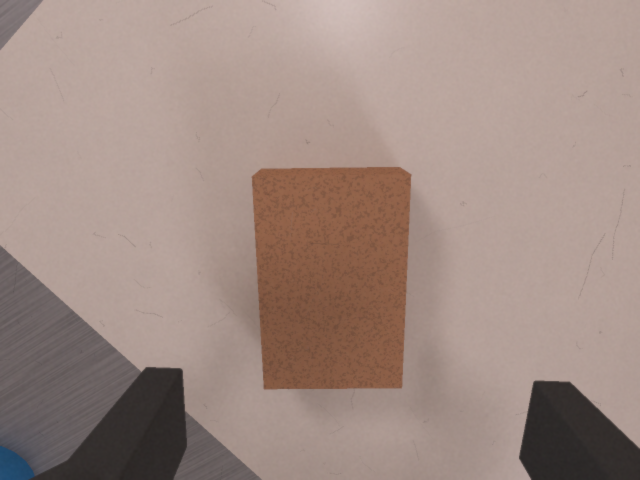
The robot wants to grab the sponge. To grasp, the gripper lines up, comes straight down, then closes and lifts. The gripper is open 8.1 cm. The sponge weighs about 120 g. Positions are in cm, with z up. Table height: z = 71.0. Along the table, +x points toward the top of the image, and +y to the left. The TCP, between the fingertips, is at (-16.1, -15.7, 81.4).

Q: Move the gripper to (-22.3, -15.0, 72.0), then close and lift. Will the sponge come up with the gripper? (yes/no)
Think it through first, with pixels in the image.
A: Open fingertips: (241, 392) and (408, 398)
Their height above the table: 1.0 cm
Way in: clear.
Between the pads: nothing. They close 0.2 cm to the side of it.
Answer: no

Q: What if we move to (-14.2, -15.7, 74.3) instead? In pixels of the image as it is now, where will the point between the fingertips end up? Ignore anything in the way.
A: (343, 248)

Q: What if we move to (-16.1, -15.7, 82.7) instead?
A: (359, 454)

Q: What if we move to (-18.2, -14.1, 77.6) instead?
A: (298, 391)

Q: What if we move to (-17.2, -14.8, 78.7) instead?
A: (319, 385)
